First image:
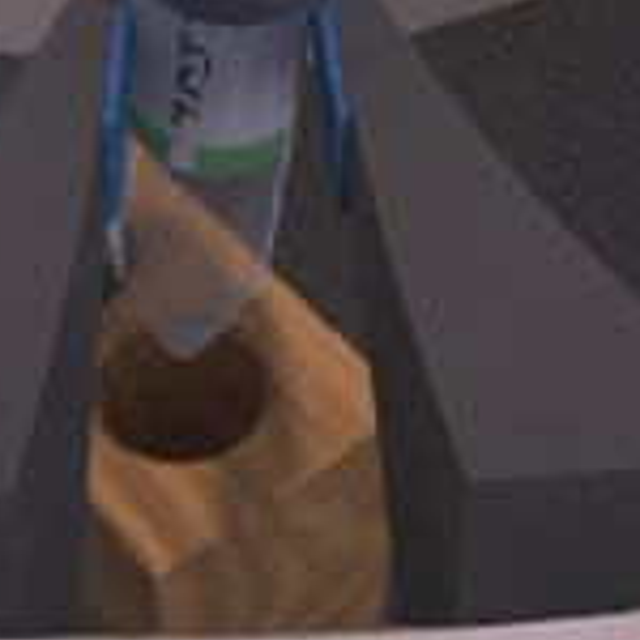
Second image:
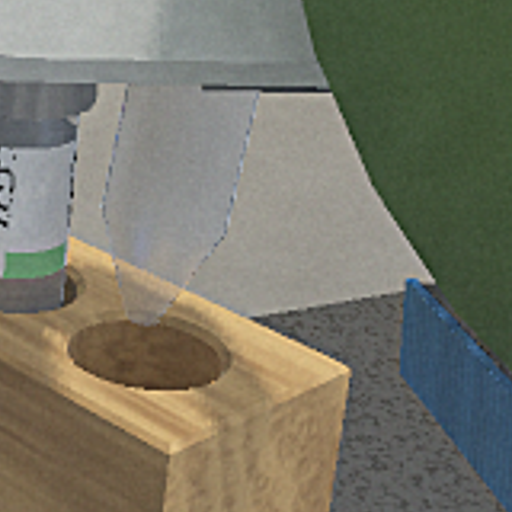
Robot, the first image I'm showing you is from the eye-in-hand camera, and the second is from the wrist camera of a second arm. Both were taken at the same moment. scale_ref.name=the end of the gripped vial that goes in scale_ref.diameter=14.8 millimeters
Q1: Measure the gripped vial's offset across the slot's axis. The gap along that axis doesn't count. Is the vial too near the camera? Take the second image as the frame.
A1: No

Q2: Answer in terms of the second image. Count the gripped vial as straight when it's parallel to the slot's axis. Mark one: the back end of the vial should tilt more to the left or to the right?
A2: left

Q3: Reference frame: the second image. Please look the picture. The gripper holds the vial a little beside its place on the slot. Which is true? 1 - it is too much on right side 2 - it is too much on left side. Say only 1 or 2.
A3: 2

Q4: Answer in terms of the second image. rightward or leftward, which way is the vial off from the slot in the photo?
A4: leftward

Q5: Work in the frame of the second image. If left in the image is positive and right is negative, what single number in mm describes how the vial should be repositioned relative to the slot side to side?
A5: -0.8 mm

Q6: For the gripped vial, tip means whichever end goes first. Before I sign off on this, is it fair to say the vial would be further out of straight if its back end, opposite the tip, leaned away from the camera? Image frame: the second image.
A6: Yes
